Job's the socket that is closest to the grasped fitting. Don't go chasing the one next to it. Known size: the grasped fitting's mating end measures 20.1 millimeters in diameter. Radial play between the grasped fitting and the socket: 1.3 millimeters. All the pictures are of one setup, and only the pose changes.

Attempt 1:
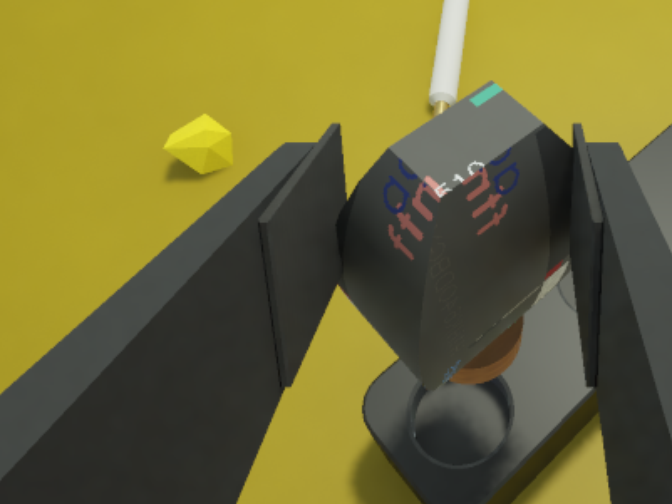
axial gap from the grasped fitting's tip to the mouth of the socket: 28.5 mm

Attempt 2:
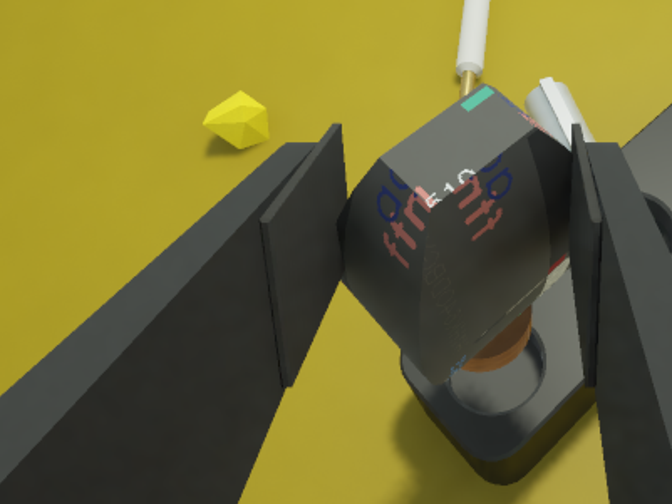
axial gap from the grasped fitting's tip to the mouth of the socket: 26.5 mm

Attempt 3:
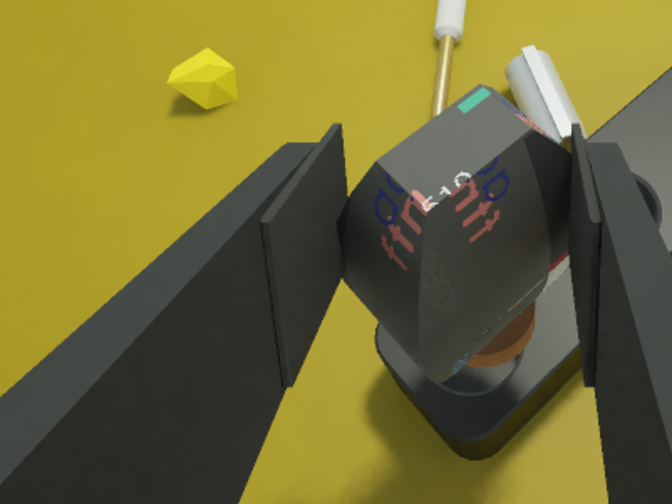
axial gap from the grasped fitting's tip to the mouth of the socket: 21.0 mm

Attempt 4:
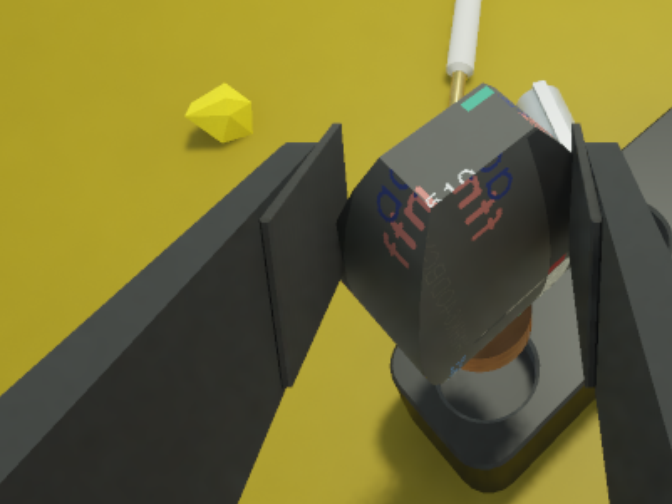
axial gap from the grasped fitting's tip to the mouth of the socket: 25.0 mm
